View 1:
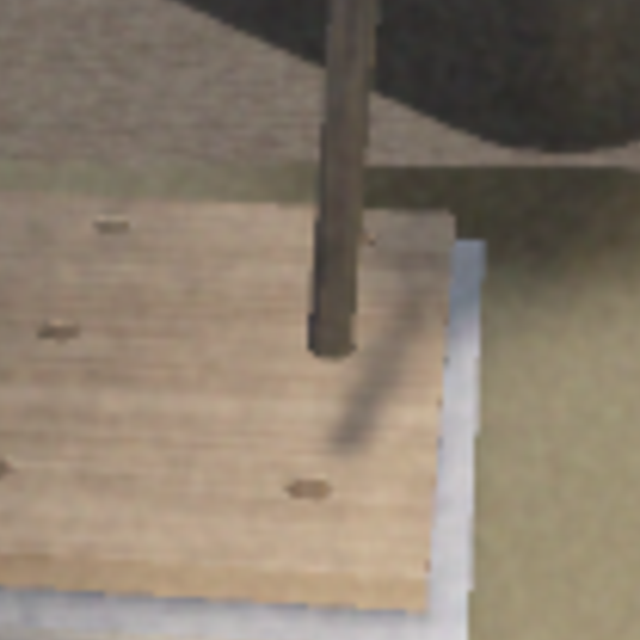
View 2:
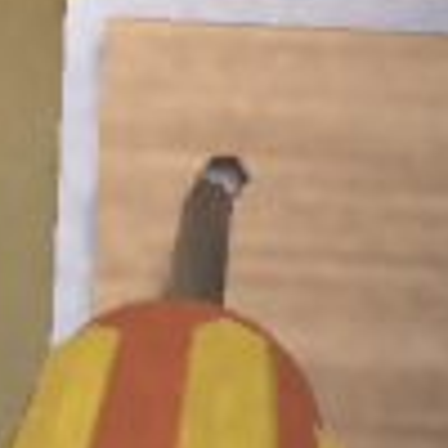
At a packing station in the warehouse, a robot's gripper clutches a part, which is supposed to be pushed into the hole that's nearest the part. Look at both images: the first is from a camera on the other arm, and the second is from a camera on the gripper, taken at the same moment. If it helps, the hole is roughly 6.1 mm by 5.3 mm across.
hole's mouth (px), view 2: [224, 178]
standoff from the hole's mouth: 19.7 mm
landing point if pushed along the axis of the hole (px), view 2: [206, 167]
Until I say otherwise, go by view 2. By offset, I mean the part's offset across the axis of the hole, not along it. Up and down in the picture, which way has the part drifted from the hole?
Up
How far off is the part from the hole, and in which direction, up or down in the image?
1.4 mm up
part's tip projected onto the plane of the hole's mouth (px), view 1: [326, 493]
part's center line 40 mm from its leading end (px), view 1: [351, 36]
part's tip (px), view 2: [208, 200]
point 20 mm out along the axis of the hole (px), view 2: [227, 213]
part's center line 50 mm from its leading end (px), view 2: [191, 318]
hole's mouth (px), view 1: [309, 487]
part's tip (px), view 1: [329, 353]
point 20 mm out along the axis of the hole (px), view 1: [312, 345]
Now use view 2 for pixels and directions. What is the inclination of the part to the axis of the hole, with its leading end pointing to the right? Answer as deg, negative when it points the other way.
2
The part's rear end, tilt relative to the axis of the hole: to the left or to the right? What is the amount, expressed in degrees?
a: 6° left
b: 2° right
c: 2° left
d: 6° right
c
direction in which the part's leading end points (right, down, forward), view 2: [0.09, -0.14, 0.99]
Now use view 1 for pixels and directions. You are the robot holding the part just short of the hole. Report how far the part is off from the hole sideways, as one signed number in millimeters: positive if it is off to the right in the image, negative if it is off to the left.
+2.1 mm
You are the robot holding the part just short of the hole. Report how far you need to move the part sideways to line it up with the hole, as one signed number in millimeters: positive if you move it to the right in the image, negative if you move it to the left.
-2.1 mm
